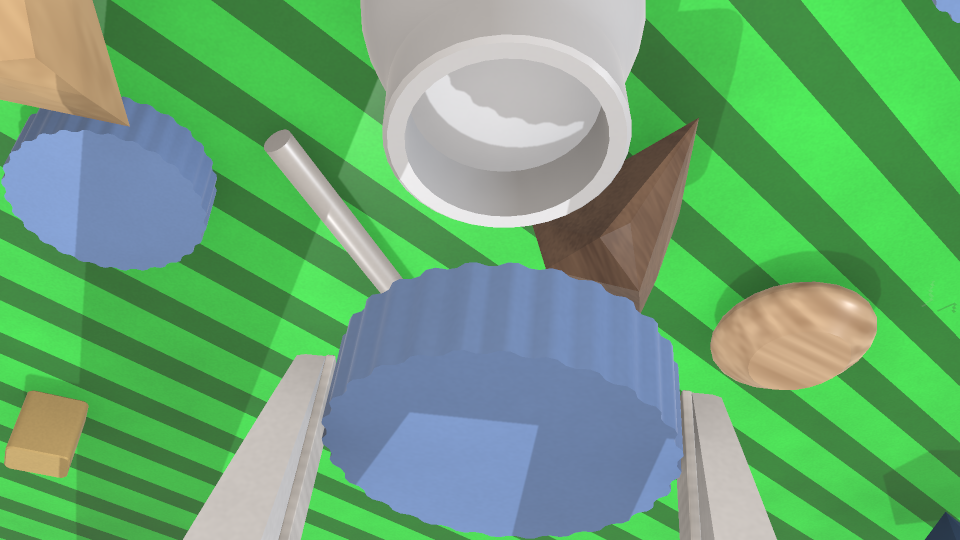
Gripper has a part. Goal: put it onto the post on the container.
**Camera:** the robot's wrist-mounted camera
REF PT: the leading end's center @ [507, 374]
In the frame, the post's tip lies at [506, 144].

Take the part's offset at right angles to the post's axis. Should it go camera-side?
Yes.

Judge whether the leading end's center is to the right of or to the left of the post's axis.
Left

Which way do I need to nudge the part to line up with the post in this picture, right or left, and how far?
Right, 0.9 mm

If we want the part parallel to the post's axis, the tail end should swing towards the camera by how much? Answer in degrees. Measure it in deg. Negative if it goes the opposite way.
0

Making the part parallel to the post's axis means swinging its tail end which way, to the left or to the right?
Right
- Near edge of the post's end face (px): [504, 42]
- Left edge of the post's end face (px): [387, 148]
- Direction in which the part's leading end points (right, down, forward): [0.10, -0.75, 0.66]
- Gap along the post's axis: 38.1 mm
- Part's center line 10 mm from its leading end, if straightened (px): [508, 439]
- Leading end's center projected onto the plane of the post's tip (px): [502, 181]
